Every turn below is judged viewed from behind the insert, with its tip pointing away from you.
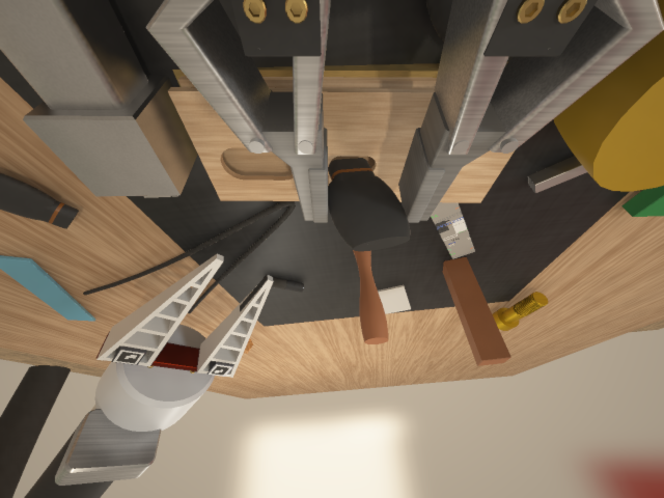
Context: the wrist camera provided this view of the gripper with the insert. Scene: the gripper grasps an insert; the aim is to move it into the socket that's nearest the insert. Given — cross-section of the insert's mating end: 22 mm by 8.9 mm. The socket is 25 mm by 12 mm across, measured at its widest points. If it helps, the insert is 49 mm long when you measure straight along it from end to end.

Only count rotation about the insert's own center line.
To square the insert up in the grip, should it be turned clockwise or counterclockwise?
counterclockwise
